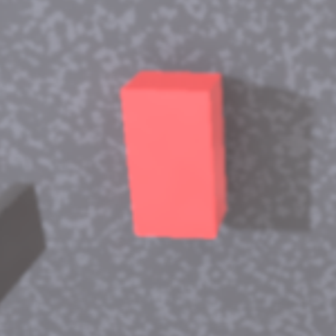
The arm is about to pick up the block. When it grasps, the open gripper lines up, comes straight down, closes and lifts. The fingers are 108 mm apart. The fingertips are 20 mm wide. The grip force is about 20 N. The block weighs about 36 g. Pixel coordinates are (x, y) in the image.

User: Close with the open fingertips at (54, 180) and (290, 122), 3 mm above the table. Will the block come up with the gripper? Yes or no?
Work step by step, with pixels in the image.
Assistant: Way in: clear.
The fingers overlap it by 16 mm from their tips.
Width at the pads: 38 mm
Once gripped, the pads press on it head-on.
Weight: about 36 g
Center of mass: (178, 154), 1 mm horizontally from the middle of where it's gripped
The pads can hold that.
Answer: Yes
